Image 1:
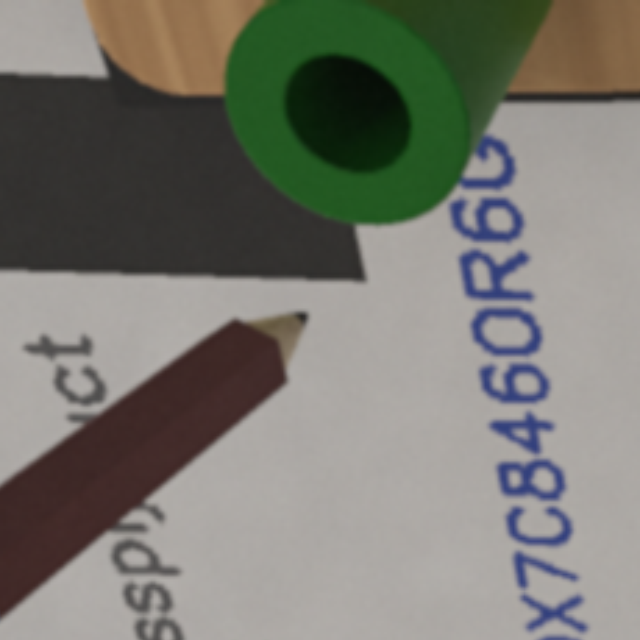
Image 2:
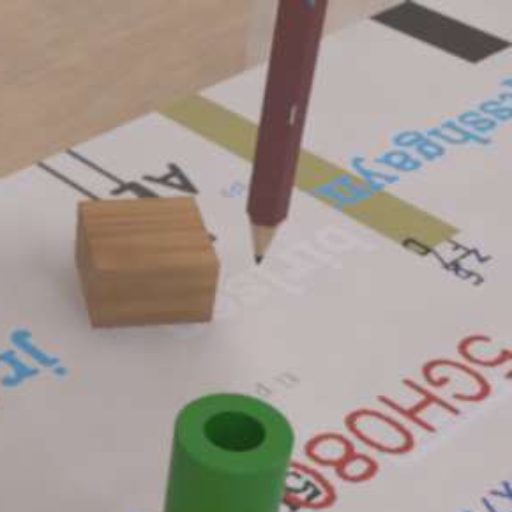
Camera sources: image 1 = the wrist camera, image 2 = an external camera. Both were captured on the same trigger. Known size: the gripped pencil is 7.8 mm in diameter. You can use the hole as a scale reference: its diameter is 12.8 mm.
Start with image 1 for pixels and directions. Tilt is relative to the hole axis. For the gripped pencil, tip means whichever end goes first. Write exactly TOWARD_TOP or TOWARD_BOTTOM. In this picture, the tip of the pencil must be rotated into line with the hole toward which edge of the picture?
TOWARD_TOP

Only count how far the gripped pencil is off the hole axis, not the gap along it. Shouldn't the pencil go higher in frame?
Yes

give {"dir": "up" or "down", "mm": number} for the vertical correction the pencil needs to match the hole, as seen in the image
{"dir": "up", "mm": 4.7}

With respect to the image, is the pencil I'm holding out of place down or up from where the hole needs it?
down

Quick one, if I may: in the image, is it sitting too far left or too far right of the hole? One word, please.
right

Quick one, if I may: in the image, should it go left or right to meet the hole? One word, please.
left

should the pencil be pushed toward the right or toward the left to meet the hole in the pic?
toward the left

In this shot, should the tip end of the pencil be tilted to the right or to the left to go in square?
It should be tilted to the left.

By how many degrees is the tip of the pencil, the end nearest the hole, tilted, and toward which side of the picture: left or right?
5.5° to the right

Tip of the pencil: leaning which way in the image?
Right
